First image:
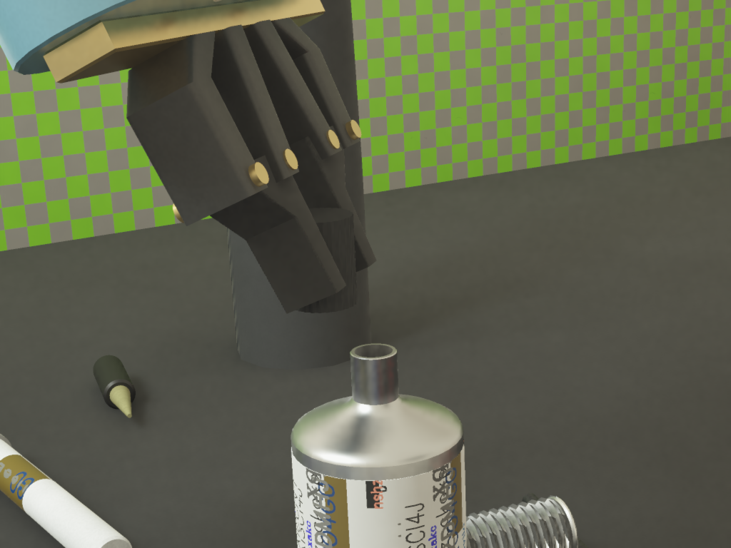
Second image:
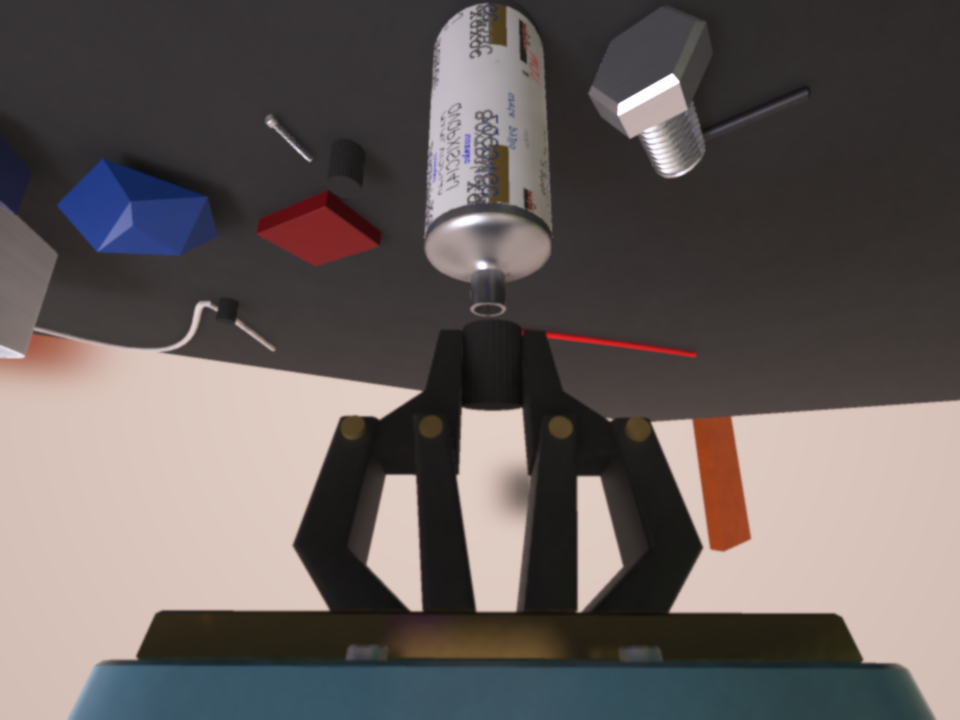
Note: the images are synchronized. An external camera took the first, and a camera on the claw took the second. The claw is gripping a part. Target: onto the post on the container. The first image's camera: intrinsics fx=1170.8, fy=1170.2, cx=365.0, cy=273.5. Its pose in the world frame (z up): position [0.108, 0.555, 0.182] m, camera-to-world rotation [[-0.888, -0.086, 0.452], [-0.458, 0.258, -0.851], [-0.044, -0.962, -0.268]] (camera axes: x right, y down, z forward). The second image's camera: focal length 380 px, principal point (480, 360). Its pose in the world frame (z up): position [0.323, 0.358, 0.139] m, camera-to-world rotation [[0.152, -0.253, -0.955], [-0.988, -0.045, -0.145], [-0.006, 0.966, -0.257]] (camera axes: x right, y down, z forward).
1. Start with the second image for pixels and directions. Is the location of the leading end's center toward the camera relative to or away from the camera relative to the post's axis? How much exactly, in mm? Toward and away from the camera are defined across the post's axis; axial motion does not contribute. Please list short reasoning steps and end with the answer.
The second image: leading end at (492, 329), post at (488, 309)
The first image: leading end at (323, 302), post at (373, 350)
Let g be the gap along the axis, d the offset away from the second image's camera, and s the offset to the right in the second image
s ≈ 1.1 mm
In the second image it looks 5.0 mm out along the axis: 0.92 g + 0.38 d = 5.0
In the first image it looks -10.6 mm across the axis (right is positive): 0.95 d + 0.3 s = -10.6
Solving: g = 10.2 mm, d = -11.5 mm
Answer: toward, 11.5 mm

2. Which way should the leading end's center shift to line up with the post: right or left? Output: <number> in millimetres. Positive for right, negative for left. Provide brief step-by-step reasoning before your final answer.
Leading end at (492, 329), post at (488, 309)
Gap along the axis ≈ 10.1 mm
Pushed straight on, it lands at (492, 293)
Its miss has a component of 4.0 px right
Scale that way ≈ 3.6 px/mm
Offset = 4.0 / 3.6 = 1.1 mm
Answer: -1.1

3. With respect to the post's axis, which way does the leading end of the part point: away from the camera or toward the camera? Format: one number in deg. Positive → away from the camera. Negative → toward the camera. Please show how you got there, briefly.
Leading end at (492, 329)
10 mm back along its center line: (492, 367)
If it were straight, that would be at (492, 367)
The difference has a component of 0.0 px away from the camera
At about 0.95 px/mm, that's 0.0 / 0.95 = 0.0 mm
Its tail end leans asin(0.0 / 10) = 0° that way
Answer: 0
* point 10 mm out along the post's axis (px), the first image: (371, 307)
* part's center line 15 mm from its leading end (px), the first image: (319, 236)
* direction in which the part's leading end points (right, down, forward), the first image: [0.04, 0.96, 0.27]
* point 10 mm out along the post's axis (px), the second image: (488, 342)
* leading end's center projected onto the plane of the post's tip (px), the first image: (325, 346)
